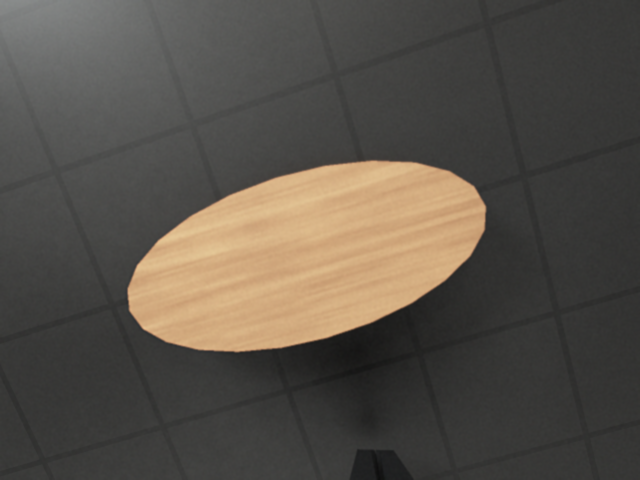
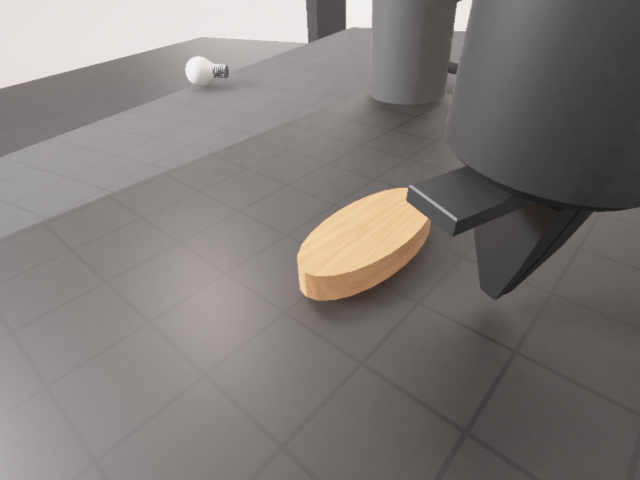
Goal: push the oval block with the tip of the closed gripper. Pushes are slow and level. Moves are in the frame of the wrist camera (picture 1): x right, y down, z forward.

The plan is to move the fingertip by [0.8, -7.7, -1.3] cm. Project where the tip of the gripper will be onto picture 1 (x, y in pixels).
[411, 176]

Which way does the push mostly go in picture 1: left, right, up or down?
up

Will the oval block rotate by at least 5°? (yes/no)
yes
